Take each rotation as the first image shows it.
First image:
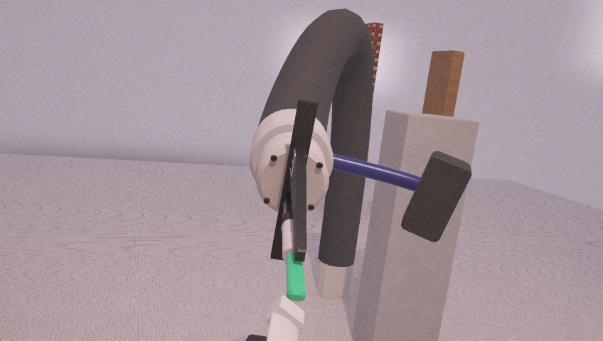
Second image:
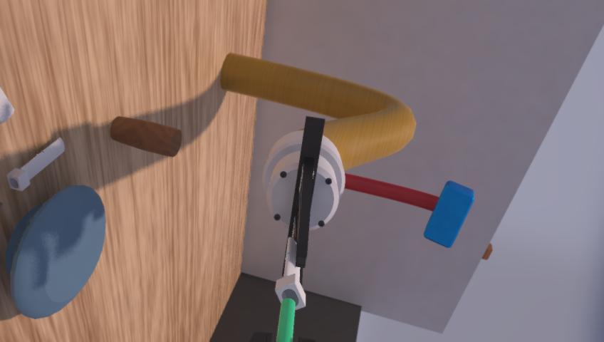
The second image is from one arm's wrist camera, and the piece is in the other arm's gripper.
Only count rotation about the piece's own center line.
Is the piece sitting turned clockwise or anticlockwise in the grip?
clockwise
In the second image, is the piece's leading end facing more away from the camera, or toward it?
toward
